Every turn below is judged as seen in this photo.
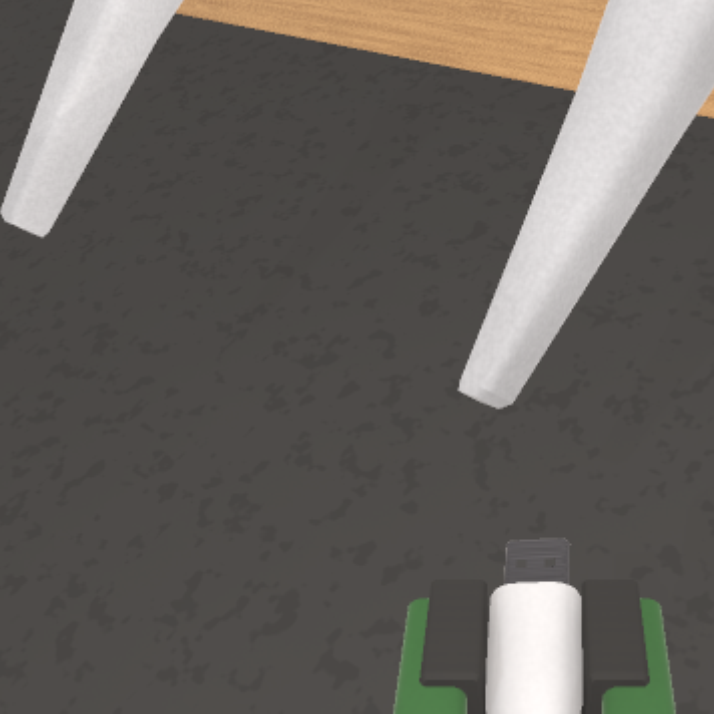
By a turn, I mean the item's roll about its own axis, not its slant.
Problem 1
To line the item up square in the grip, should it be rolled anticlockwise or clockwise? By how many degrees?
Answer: clockwise, 10°
